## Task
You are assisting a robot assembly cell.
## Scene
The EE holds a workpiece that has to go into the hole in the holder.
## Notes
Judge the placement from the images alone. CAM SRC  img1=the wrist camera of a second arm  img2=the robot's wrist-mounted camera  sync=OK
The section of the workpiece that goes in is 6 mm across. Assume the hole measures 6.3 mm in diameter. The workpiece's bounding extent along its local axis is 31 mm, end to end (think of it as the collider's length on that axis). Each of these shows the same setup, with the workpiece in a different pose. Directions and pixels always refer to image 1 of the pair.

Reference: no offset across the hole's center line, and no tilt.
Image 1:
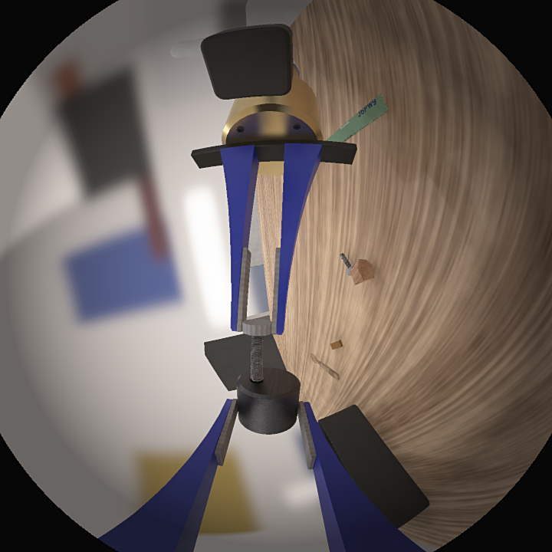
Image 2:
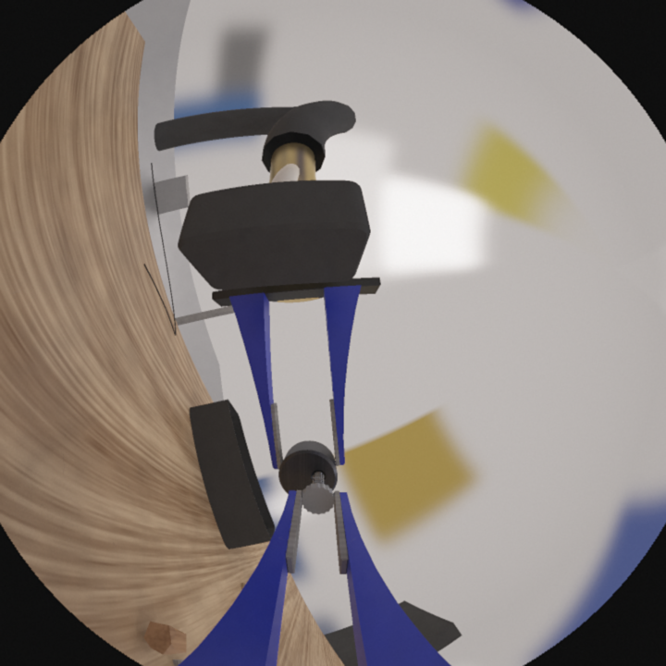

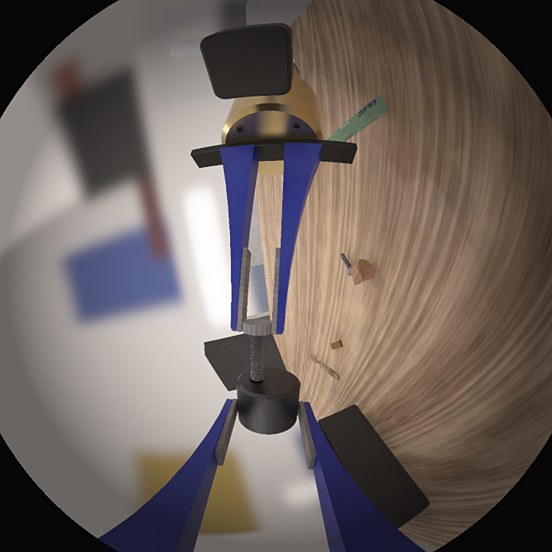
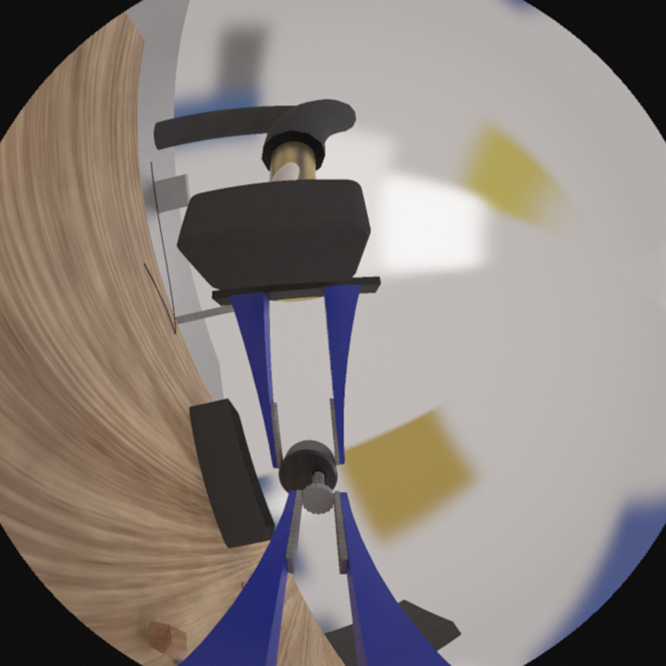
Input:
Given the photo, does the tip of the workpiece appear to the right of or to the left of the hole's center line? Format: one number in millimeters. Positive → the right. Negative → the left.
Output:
0.0
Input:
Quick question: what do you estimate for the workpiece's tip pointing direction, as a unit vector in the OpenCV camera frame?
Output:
[-0.04, 1.00, -0.02]

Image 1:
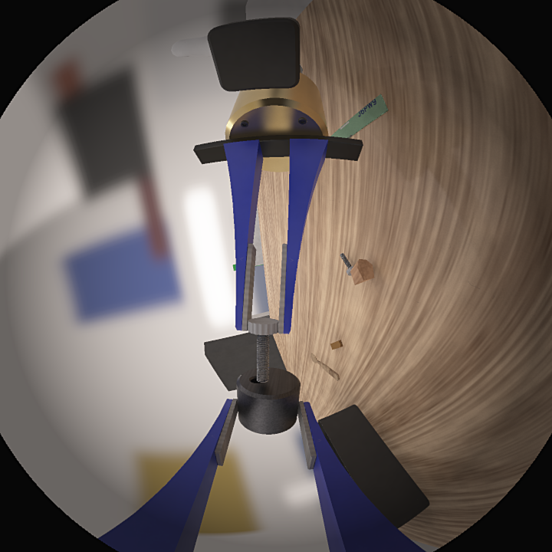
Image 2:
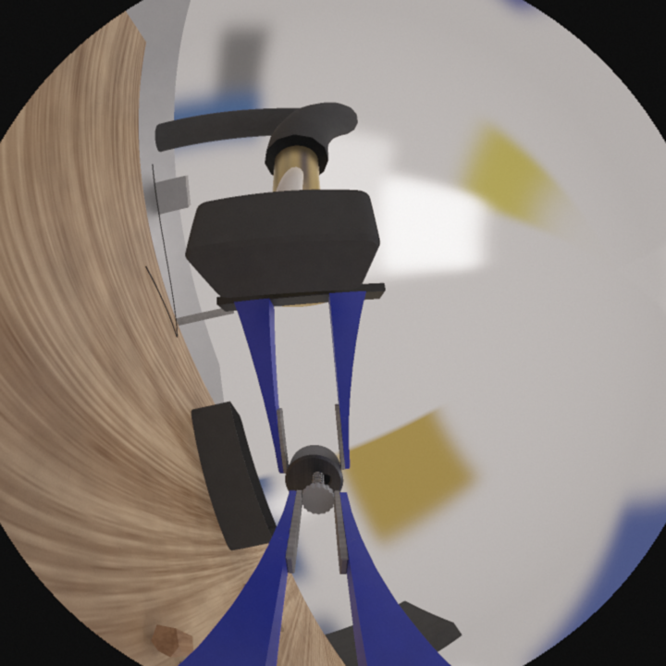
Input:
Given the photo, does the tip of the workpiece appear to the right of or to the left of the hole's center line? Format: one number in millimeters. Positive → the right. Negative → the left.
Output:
3.0
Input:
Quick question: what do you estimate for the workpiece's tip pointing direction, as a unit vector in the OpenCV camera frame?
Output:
[-0.03, 1.00, -0.02]

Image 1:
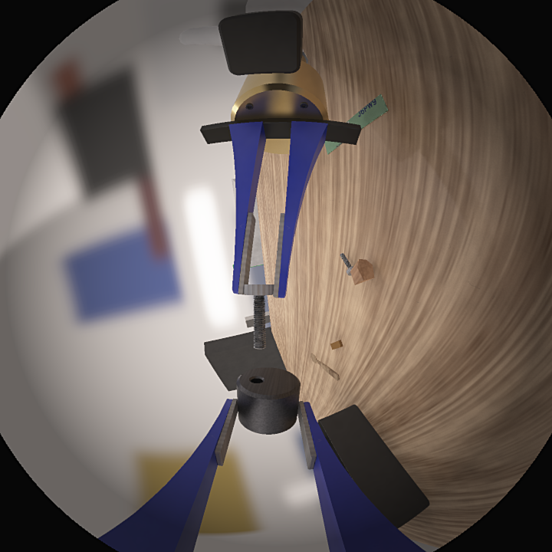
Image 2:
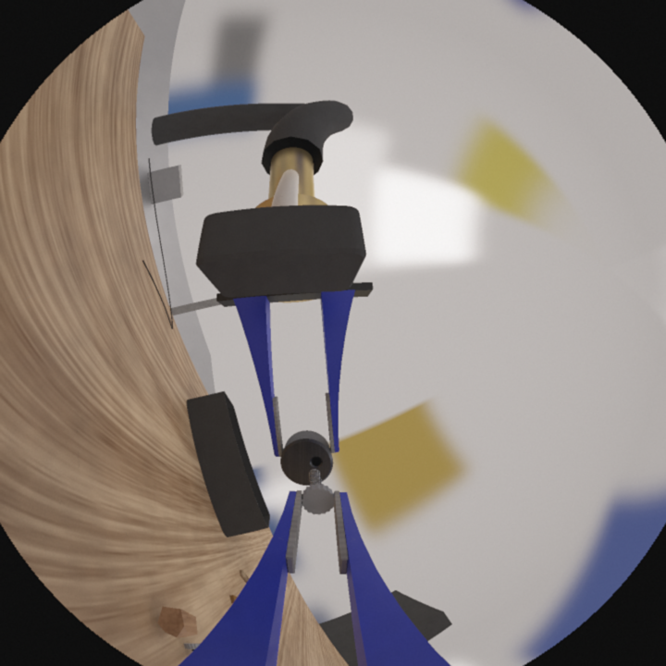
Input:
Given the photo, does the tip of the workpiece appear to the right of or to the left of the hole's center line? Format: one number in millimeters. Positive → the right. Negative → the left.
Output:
1.3
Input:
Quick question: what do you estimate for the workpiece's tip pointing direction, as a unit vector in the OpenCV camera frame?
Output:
[0.00, 1.00, -0.06]
